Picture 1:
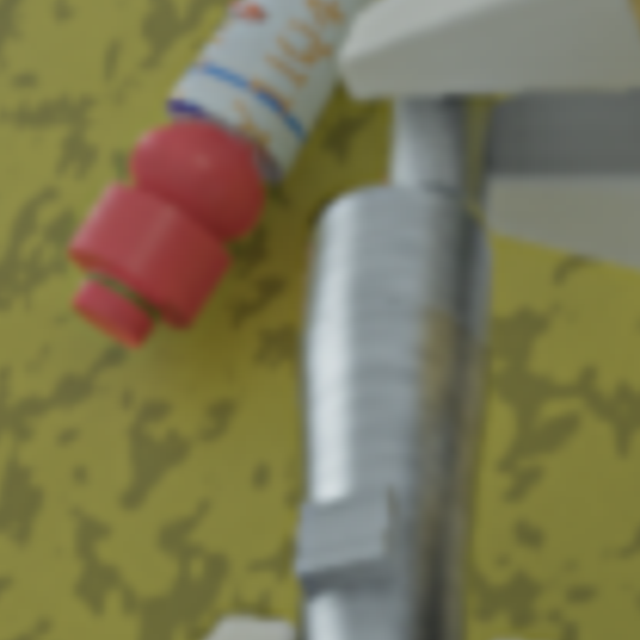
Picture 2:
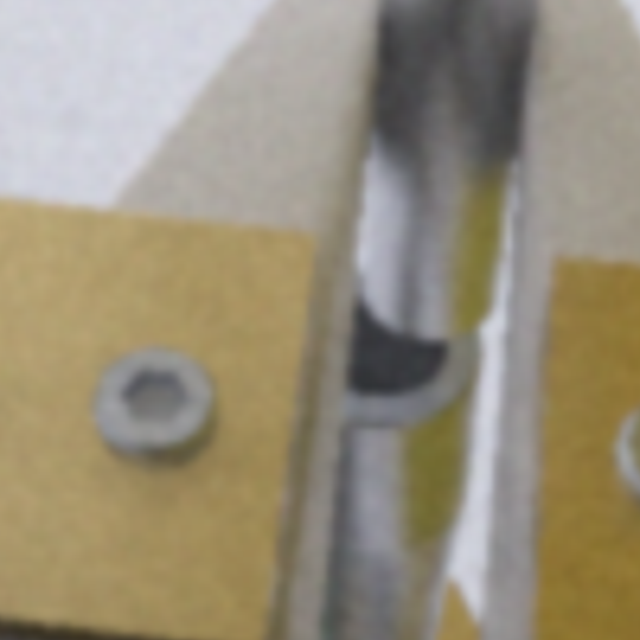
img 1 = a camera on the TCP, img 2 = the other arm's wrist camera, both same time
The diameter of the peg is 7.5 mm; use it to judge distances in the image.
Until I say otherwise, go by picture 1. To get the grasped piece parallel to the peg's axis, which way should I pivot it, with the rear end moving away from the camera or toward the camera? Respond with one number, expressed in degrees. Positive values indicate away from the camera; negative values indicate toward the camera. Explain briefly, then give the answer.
Leading end at (400, 258)
30 mm back along its center line: (383, 589)
If it were straight, that would be at (365, 589)
The difference has a component of 1.2 px toward the camera
At about 12.61 px/mm, that's 1.2 / 12.61 = 0.1 mm
Its rear end leans asin(0.1 / 30) = 0° that way
Answer: 0
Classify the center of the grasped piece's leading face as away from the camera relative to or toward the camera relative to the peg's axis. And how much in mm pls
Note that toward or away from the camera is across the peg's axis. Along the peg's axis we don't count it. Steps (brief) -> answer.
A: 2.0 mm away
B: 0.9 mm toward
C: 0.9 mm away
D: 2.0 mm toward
Picture 1: leading end at (400, 258), peg at (433, 227)
Picture 2: leading end at (379, 344), peg at (431, 287)
Let g be the gap along the axis, d the offset away from picture 1's camera, and s the offset to the right in picture 1
s ≈ -2.1 mm
In picture 1 it looks 2.2 mm out along the axis: 0.59 g + 0.81 d + 0.01 s = 2.2
In picture 2 it looks 3.6 mm out along the axis: 0.67 g - 0.33 d + 0.67 s = 3.6
Solving: g = 6.5 mm, d = -2.0 mm
Answer: D
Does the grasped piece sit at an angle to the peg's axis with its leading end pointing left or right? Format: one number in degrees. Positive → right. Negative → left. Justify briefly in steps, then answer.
Leading end at (400, 258)
30 mm back along its center line: (383, 589)
If it were straight, that would be at (365, 589)
The difference has a component of 18.9 px right
At about 18.2 px/mm, that's 18.9 / 18.2 = 1.0 mm
Its rear end leans asin(1.0 / 30) = 2° that way, so its leading end points left
Answer: -2
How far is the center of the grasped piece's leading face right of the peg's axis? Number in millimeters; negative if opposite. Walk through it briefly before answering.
Leading end at (400, 258), peg at (433, 227)
Gap along the axis ≈ 6.5 mm
Pushed straight on, it lands at (406, 201)
Its miss has a component of 29.9 px left
Scale that way ≈ 14.49 px/mm
Offset = 29.9 / 14.49 = 2.1 mm
Answer: -2.1
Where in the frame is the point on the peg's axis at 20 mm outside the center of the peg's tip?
(417, 419)
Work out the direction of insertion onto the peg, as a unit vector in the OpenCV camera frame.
[0.07, -0.72, 0.69]
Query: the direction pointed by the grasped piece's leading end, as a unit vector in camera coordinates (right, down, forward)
[0.04, -0.72, 0.69]
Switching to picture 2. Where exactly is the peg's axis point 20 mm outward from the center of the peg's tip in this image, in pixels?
(411, 499)
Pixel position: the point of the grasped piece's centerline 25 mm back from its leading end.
(367, 592)
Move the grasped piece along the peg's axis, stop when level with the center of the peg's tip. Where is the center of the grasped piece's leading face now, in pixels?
(384, 269)
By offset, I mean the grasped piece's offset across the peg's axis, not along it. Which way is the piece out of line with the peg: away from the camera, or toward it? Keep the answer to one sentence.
It is out of line away from the camera.
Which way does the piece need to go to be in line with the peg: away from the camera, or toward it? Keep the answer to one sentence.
It needs to go toward the camera.
